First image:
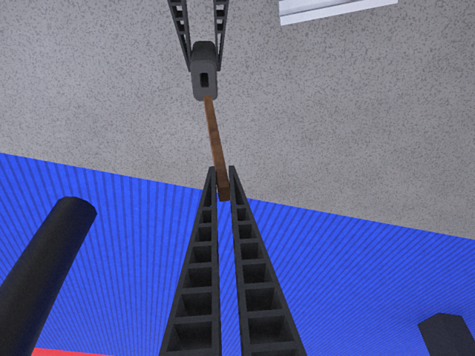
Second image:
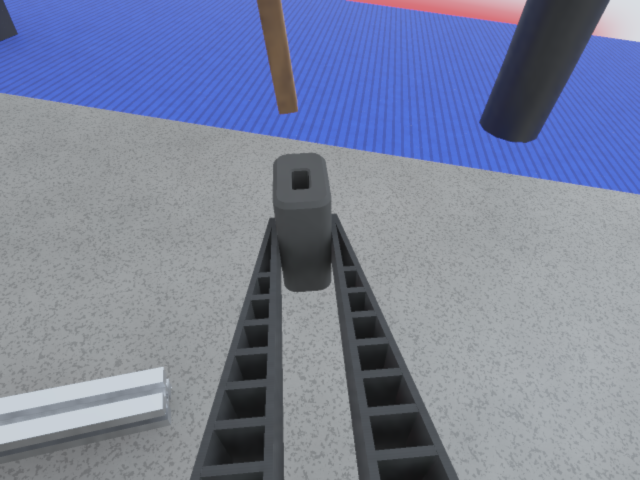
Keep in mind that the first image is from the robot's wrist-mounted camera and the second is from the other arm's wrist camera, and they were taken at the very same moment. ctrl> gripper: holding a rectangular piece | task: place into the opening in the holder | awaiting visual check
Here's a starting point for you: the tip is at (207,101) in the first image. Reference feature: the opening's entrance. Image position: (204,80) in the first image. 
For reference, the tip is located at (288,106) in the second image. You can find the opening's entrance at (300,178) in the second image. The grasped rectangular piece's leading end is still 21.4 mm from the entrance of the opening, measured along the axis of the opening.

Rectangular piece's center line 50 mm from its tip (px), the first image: (217,152)
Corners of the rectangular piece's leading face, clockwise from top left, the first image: (203,95), (211,94), (212,108), (204,108)
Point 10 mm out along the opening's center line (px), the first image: (204,86)
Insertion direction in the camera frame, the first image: [-0.08, -0.69, 0.72]
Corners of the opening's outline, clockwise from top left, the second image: (290,169), (308,168), (310,187), (291,188)
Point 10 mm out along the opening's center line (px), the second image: (298,150)
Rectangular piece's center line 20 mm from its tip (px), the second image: (274,27)
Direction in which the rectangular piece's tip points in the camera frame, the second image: [0.12, 0.75, 0.66]
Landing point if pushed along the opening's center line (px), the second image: (293,170)
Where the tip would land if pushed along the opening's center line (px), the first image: (207,87)

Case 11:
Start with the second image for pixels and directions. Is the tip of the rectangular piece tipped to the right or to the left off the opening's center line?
Right

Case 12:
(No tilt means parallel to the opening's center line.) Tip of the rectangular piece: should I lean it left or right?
Left.

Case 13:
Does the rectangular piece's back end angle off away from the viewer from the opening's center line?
Yes

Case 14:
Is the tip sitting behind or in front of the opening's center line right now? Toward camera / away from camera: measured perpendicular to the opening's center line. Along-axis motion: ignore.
Behind

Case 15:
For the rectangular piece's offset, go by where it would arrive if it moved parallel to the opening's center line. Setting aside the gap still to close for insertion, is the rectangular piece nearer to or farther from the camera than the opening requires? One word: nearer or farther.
farther
